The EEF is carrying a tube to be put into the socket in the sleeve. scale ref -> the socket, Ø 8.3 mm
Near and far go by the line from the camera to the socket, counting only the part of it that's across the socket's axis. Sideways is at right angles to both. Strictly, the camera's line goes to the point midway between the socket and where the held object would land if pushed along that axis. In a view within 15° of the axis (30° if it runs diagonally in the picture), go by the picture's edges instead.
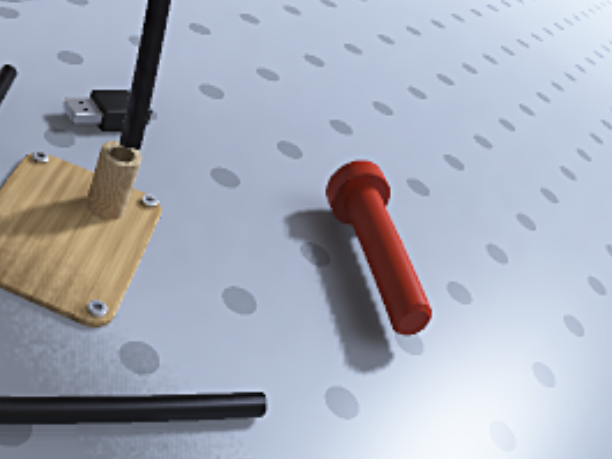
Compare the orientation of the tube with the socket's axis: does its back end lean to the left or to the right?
left
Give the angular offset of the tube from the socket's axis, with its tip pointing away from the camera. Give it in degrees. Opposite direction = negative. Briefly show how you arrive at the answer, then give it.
If it were straight, the tube would be seen about 58° from end-on
It's seen about 78° from end-on
Its back end leans 78 - 58 = 20° further from the camera, so its tip points nearer to the camera
Answer: -20
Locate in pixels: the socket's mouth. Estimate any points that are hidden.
(121, 153)
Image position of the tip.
(129, 145)
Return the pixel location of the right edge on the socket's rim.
(133, 157)
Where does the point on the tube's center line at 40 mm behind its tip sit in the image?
(155, 23)
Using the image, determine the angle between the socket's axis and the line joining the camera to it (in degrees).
57 degrees
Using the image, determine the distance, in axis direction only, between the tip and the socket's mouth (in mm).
3.1 mm
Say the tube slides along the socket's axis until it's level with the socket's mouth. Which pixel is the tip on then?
(127, 153)
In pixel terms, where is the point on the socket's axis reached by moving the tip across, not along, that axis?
(123, 145)
